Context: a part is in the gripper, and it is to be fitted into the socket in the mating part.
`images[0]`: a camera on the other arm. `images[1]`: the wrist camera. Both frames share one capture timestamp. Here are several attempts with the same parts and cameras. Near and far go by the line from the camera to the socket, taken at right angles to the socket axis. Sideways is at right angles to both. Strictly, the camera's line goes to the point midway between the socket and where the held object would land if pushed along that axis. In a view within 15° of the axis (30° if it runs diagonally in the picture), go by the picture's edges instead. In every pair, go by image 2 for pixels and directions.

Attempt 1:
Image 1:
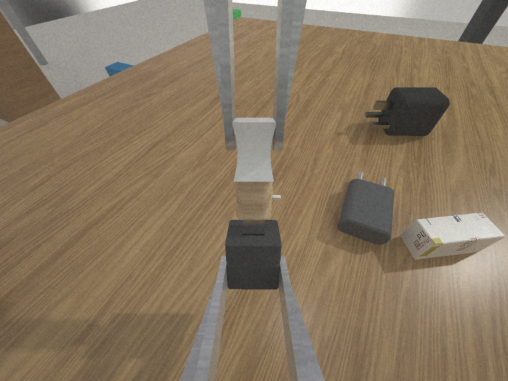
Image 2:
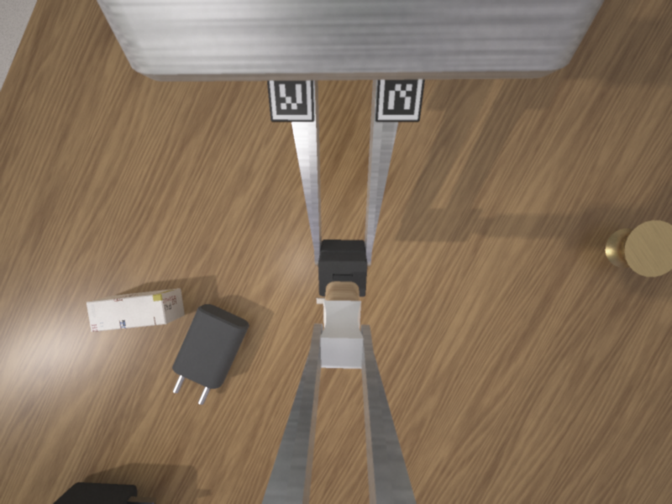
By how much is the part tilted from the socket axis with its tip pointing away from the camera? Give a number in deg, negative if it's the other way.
0

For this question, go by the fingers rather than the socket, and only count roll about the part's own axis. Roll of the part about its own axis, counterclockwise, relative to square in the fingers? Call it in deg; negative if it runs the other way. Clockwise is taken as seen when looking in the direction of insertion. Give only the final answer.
0

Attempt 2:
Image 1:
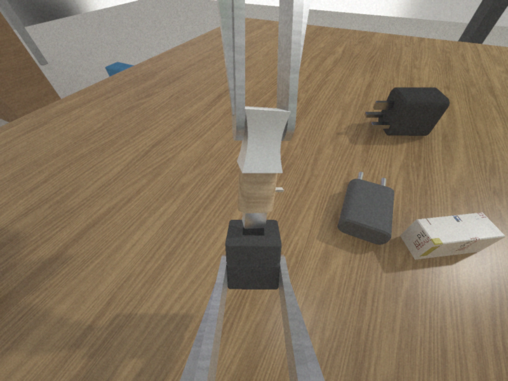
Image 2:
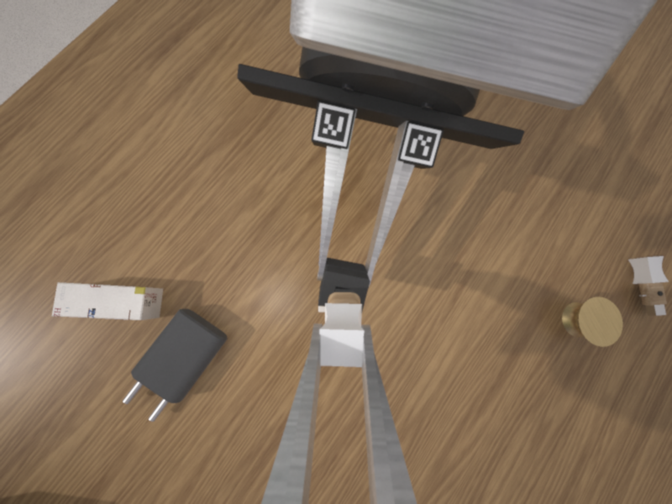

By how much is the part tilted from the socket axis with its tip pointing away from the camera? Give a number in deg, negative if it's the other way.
1

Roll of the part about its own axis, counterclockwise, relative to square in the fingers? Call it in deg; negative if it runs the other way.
0

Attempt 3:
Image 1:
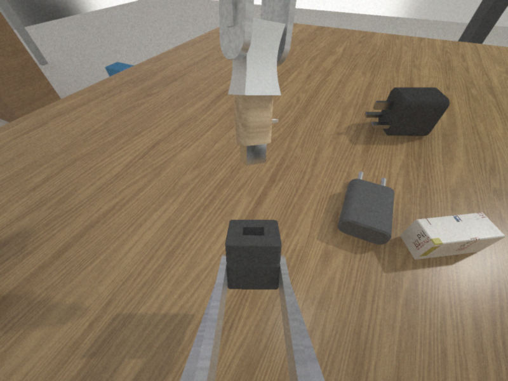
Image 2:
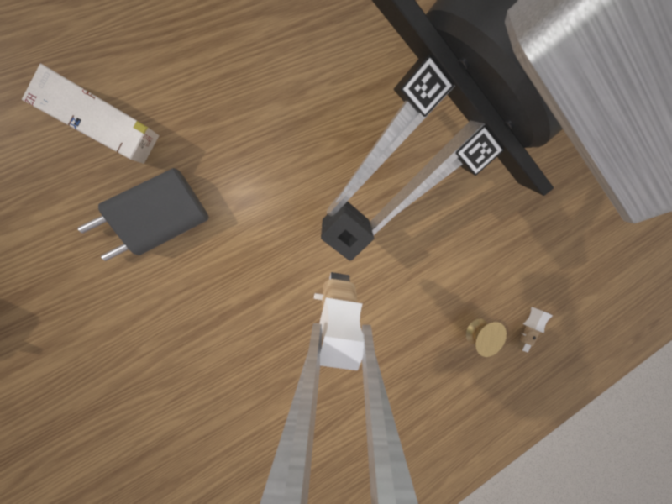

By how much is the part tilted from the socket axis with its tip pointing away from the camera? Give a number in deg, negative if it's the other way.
1

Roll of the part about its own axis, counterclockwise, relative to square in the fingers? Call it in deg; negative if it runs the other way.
-12

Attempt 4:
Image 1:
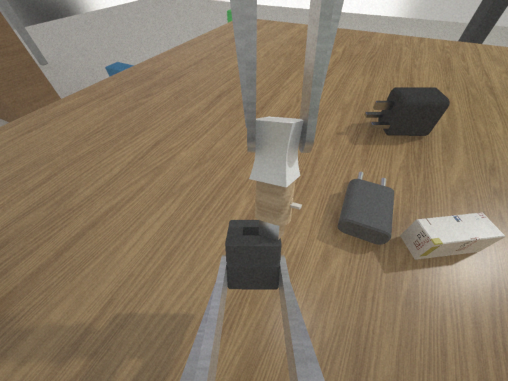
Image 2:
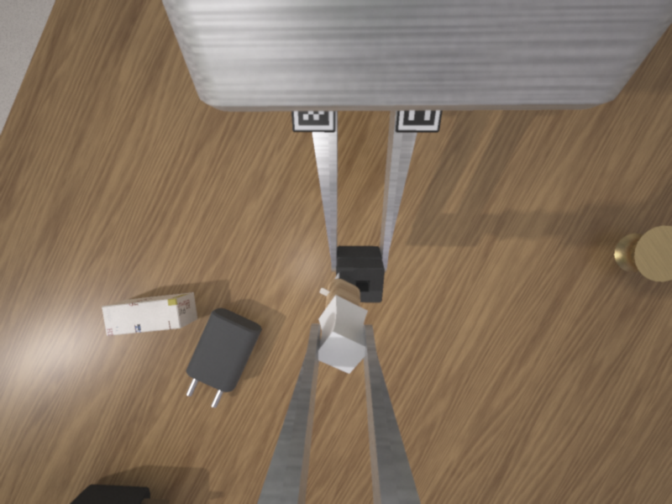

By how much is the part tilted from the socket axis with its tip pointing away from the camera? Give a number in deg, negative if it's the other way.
0

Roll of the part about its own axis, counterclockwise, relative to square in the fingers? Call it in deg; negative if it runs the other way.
-30

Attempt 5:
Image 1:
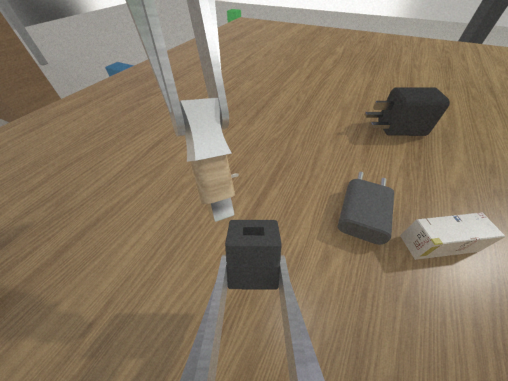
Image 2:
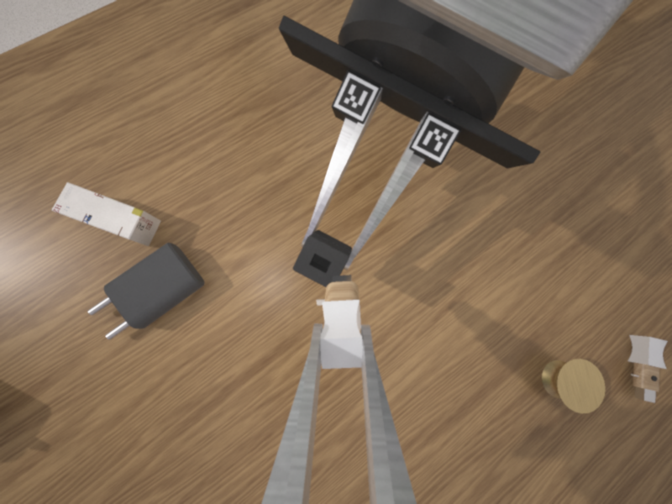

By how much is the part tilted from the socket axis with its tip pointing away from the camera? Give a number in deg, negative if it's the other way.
-12

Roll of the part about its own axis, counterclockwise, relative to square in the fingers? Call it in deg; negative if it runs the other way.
5
